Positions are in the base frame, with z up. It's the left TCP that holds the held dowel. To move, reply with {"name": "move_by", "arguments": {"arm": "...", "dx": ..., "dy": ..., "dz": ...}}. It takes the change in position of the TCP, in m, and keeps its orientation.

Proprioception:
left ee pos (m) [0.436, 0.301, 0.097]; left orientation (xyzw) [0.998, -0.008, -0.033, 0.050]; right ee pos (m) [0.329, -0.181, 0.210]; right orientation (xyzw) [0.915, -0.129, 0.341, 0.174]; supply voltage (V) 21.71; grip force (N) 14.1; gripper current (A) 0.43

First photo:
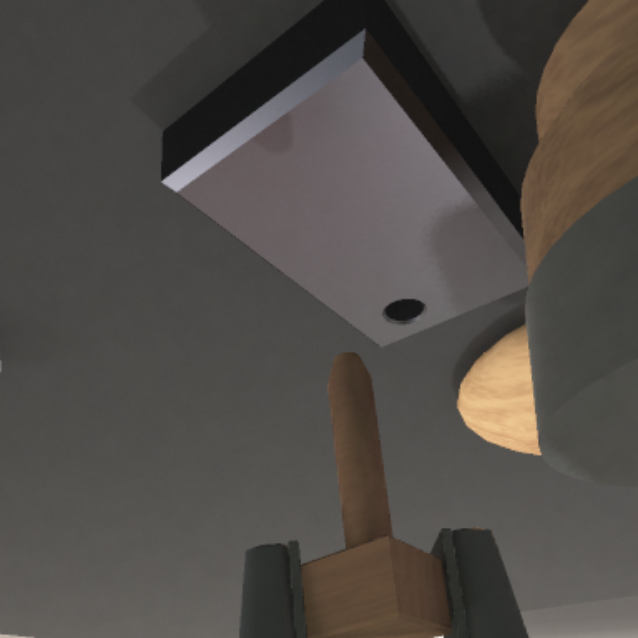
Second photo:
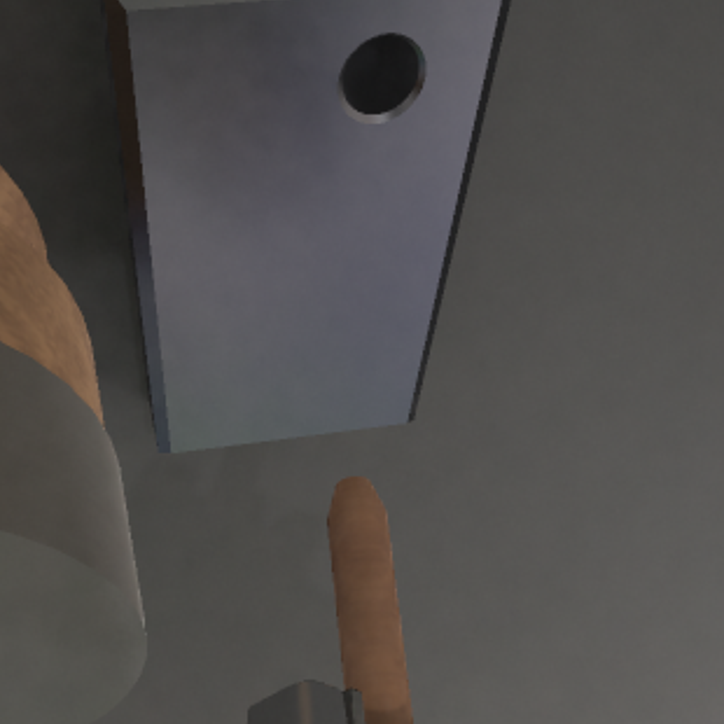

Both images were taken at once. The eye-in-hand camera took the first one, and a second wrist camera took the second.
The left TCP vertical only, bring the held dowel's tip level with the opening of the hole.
{"name": "move_by", "arguments": {"arm": "left", "dx": 0.000, "dy": 0.000, "dz": -0.024}}

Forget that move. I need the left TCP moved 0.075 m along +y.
{"name": "move_by", "arguments": {"arm": "left", "dx": 0.000, "dy": 0.075, "dz": 0.000}}
